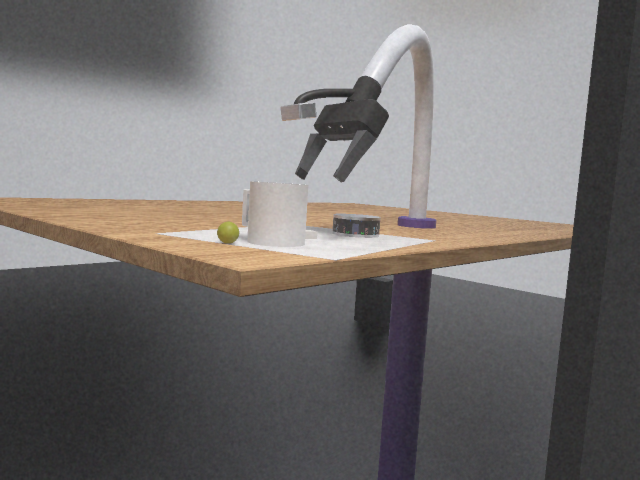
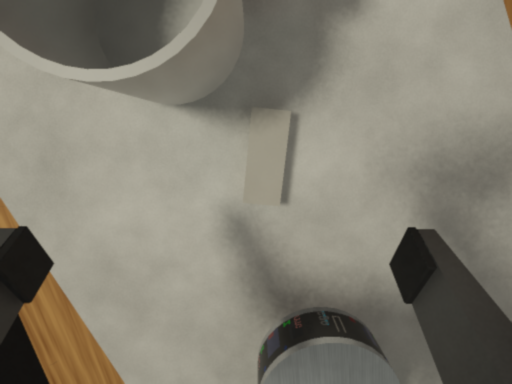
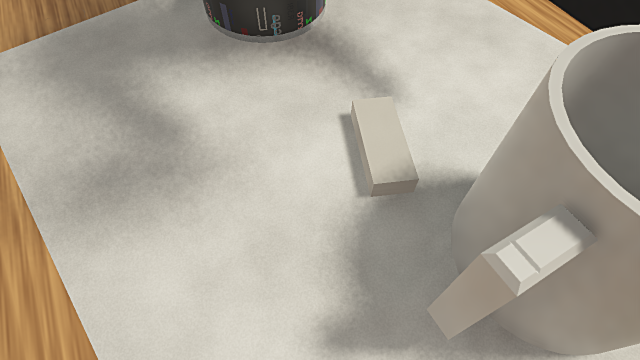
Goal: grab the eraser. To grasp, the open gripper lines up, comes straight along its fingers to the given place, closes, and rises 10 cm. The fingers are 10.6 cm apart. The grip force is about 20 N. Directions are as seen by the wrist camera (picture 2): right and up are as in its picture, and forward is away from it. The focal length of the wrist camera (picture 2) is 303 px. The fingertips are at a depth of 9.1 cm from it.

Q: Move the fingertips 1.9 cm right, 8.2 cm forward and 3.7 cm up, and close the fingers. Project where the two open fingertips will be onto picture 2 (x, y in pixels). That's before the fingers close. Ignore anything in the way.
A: (177, 153) and (364, 154)

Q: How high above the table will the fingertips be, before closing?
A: 1.0 cm

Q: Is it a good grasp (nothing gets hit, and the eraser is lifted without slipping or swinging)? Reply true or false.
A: true

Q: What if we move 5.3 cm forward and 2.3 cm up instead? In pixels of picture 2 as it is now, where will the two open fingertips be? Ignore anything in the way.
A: (120, 177) and (345, 178)

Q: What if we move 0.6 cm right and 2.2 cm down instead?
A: (61, 317) and (415, 318)

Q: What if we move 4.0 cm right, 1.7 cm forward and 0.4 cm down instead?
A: (188, 248) and (487, 248)

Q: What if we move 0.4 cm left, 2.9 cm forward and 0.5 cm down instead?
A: (84, 245) and (352, 245)

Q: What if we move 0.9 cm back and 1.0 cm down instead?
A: (18, 287) and (413, 288)
